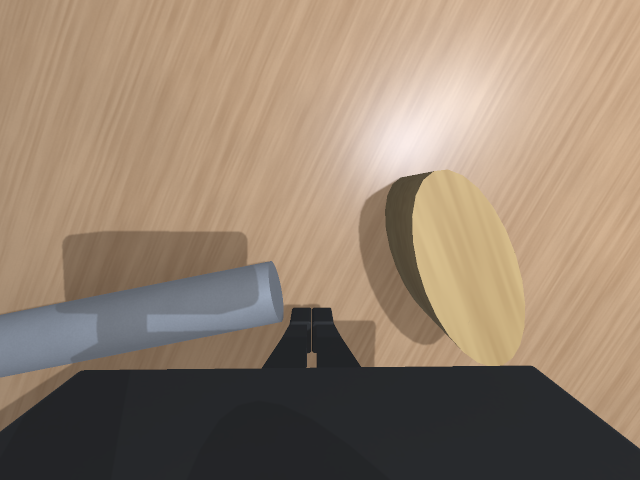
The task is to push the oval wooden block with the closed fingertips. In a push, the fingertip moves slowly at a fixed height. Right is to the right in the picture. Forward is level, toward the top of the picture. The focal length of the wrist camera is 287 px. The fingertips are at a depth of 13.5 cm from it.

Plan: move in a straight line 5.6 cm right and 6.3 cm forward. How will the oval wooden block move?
It slides, and turns clockwise by about 45° (seen from above).
